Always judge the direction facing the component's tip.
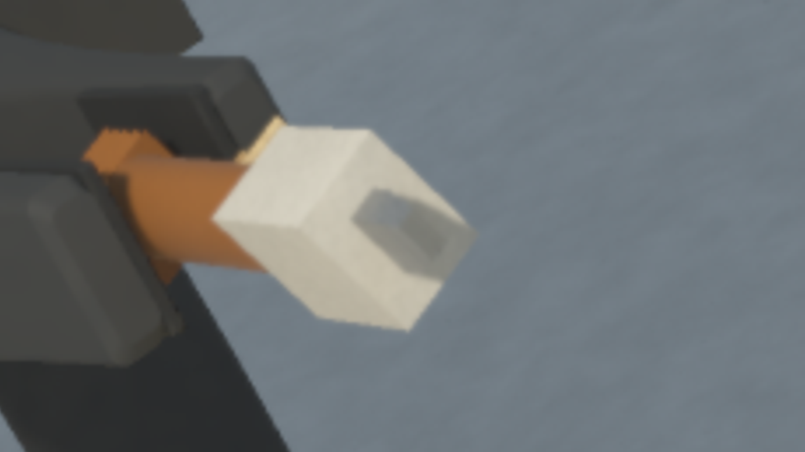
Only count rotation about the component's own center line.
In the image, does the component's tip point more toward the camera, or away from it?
toward
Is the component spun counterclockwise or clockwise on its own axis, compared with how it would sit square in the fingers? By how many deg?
18.2 degrees counterclockwise
